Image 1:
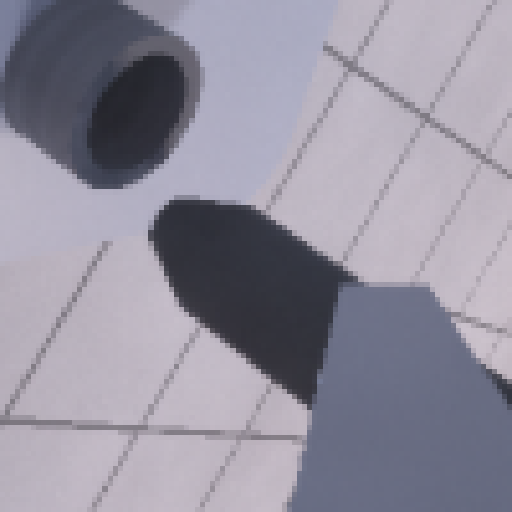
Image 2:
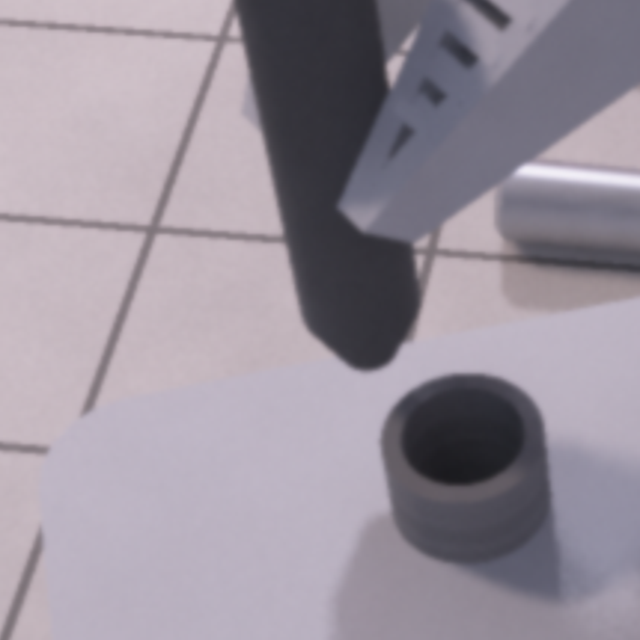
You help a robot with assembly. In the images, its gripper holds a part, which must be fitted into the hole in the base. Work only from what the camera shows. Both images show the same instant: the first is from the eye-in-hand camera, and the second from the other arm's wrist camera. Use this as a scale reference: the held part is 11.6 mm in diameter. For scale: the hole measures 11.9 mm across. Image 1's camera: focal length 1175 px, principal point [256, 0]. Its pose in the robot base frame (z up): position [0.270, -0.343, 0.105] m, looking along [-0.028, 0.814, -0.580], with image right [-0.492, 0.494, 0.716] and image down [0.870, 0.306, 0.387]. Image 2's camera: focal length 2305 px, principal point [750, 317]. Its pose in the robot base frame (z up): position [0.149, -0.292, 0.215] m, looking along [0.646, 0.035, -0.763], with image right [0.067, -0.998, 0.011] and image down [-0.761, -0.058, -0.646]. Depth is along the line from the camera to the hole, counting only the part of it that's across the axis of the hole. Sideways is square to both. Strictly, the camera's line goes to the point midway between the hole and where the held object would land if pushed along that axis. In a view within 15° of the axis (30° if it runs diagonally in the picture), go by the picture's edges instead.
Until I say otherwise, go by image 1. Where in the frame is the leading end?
[171, 222]

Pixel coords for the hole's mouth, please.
[138, 113]

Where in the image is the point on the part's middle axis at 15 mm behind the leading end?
[284, 305]

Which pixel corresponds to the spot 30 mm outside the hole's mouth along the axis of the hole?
[397, 287]

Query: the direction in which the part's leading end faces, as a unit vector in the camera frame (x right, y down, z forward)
[-0.72, -0.39, 0.58]

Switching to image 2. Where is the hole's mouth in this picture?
[462, 436]

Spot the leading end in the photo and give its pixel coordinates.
[369, 349]

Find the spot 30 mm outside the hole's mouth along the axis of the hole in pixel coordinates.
[433, 225]

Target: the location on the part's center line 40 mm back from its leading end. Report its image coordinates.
[314, 49]

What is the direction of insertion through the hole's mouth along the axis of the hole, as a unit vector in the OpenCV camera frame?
[-0.01, 0.65, 0.76]

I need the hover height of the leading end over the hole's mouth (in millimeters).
2.1 mm

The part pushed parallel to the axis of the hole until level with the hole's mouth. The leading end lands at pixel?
[371, 362]

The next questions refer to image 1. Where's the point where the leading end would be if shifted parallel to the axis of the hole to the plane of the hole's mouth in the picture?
[156, 212]

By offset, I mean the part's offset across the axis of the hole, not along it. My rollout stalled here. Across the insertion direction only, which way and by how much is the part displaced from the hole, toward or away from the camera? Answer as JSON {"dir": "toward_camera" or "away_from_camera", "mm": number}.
{"dir": "away_from_camera", "mm": 11.6}

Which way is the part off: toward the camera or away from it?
Away from the camera, 11.6 mm.

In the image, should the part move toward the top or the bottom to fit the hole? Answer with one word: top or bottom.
top

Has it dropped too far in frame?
Yes

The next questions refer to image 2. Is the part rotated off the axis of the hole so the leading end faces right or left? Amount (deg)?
0°
